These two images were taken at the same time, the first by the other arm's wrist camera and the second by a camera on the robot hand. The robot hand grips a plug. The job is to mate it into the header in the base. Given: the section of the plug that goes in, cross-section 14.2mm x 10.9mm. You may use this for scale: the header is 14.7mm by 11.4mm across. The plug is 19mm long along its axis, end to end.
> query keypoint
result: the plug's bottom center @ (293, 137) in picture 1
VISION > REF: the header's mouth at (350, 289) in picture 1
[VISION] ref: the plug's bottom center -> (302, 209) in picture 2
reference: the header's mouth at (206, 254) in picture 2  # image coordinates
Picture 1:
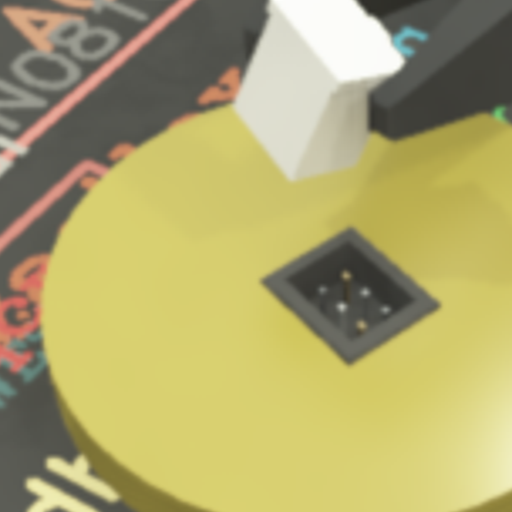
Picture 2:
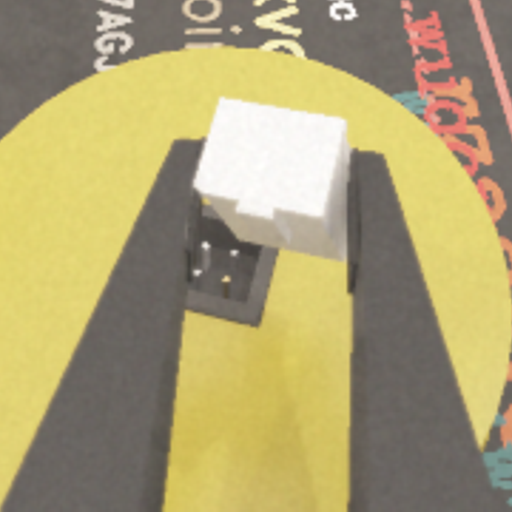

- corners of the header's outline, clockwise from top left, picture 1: (283, 278), (348, 240), (417, 300), (351, 341)
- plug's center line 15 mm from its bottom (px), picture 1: (331, 54)
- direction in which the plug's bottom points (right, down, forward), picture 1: [-0.39, 0.67, 0.63]
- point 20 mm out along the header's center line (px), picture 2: (206, 168)
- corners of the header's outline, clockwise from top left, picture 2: (169, 208), (266, 230), (246, 303), (144, 278)
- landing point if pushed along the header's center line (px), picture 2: (295, 285)
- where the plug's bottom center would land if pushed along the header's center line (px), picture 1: (298, 231)
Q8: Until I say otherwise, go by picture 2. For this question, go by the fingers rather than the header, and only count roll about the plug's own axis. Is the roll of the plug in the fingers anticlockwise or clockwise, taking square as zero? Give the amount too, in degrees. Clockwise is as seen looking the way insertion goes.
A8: clockwise, 12°
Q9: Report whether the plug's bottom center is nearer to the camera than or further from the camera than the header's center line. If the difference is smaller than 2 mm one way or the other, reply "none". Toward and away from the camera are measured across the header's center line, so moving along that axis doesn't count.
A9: nearer
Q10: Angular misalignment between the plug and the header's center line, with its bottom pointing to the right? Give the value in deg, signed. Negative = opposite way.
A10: 15
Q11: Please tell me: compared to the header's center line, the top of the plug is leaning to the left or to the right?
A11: left
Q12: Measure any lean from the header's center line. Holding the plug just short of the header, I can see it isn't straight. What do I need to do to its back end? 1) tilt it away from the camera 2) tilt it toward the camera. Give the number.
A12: 1
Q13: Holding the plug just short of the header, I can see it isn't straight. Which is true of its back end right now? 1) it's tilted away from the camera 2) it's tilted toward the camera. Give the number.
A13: 2
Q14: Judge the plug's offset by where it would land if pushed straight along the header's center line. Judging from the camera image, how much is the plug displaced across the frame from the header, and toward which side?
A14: 12.7 mm toward the right
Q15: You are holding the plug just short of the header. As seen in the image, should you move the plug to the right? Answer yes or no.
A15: No
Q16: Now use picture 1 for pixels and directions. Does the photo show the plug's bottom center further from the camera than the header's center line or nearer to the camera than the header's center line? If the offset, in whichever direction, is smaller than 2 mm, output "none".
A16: further
